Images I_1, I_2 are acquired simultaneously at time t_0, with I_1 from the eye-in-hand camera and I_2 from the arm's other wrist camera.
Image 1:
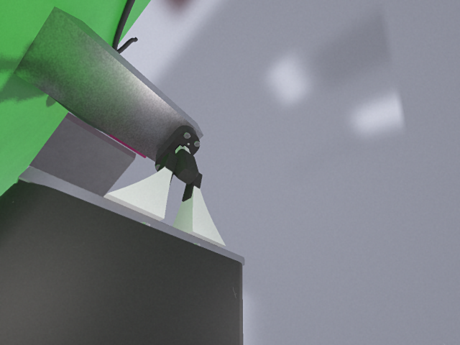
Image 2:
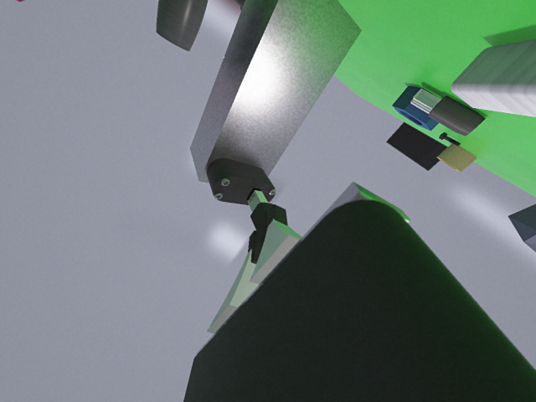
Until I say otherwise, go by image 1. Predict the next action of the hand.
It's lined up and straight, so guide it straight in.
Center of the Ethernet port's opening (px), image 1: x=182, y=150
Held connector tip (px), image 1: x=182, y=151
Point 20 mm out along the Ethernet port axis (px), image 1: x=184, y=159
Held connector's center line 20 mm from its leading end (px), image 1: x=184, y=160
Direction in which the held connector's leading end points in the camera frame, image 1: [-0.28, -0.49, 0.82]
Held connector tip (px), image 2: x=254, y=196
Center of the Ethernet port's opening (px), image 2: x=253, y=194
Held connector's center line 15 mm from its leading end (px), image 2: x=261, y=210
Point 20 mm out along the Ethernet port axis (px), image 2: x=263, y=213
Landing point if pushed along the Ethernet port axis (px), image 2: x=253, y=194
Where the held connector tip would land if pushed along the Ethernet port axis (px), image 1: x=182, y=150
